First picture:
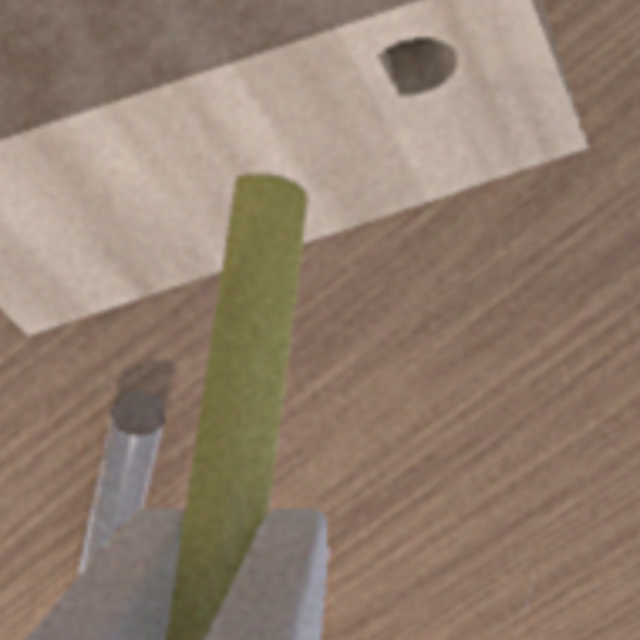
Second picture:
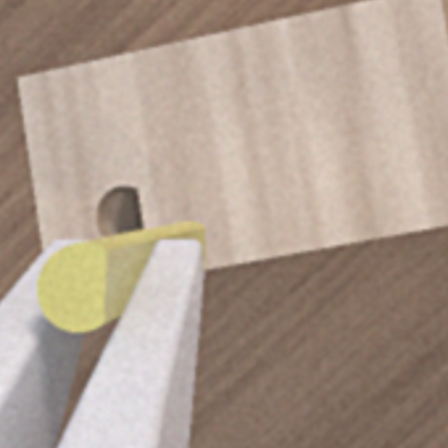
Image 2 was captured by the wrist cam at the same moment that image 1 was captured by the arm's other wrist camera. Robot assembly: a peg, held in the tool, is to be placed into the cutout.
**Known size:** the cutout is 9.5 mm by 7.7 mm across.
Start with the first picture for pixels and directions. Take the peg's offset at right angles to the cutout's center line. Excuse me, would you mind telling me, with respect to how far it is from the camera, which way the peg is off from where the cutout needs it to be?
Too near the camera

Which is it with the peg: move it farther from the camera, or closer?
Move it farther from the camera, 3 mm.

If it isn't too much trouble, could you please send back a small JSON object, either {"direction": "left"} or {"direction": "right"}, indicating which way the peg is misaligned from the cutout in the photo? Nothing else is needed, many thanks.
{"direction": "left"}

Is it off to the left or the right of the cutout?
left

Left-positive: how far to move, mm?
-17 mm

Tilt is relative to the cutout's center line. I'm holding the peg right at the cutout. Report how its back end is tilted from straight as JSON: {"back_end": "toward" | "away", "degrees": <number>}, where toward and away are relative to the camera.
{"back_end": "away", "degrees": 4}

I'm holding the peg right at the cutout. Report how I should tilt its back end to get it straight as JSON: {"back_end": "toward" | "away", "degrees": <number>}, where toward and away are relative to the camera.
{"back_end": "toward", "degrees": 4}

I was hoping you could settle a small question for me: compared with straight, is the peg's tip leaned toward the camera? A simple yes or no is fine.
Yes

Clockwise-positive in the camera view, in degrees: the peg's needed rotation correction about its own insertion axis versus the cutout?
-11°

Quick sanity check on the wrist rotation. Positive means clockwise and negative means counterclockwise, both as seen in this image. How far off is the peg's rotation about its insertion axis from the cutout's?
11°

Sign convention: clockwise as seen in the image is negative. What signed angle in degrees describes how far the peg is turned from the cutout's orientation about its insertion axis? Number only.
-11

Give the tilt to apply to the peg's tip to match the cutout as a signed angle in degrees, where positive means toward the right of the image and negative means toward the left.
-15°

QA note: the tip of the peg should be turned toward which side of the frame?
Left
